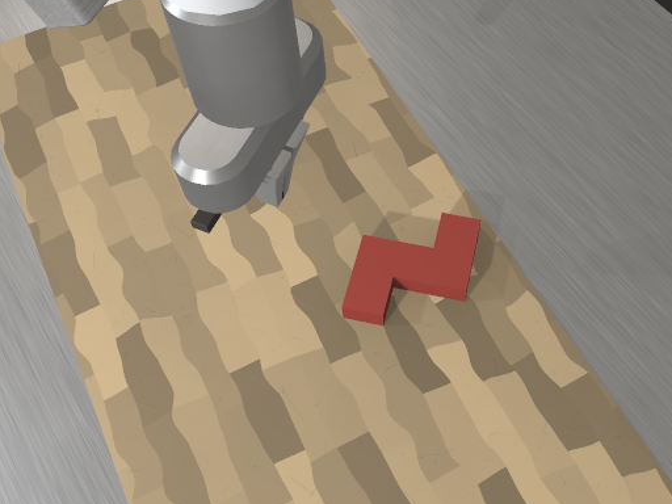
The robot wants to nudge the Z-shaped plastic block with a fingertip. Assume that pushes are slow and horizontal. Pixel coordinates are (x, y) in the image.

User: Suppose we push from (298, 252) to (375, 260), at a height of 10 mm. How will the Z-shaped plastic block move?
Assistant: It slides along with almost no turn.

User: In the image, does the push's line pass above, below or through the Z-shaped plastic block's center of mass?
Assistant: Through it

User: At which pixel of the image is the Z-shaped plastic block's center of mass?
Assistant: (413, 267)

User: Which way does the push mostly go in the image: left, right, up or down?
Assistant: right
